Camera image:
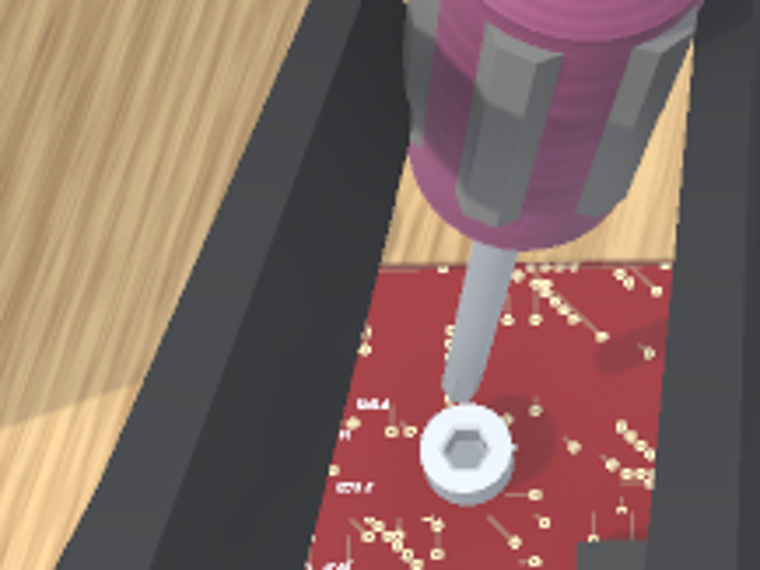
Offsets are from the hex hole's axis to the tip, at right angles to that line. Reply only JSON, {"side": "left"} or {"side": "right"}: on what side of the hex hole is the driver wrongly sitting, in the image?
{"side": "right"}
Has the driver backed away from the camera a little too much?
Yes
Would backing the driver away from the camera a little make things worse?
Yes
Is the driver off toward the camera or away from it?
away
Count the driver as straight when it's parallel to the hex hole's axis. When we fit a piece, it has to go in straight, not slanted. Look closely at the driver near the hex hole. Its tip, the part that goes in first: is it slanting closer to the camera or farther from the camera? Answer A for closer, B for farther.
B
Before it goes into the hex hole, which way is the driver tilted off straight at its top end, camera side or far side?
Camera side
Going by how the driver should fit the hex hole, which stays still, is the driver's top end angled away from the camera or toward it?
The top end is angled 5 degrees toward the camera.
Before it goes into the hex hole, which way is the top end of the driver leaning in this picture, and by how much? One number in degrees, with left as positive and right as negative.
-6°
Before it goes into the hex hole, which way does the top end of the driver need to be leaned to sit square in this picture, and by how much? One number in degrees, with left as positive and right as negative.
6°
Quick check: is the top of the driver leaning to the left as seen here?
No.
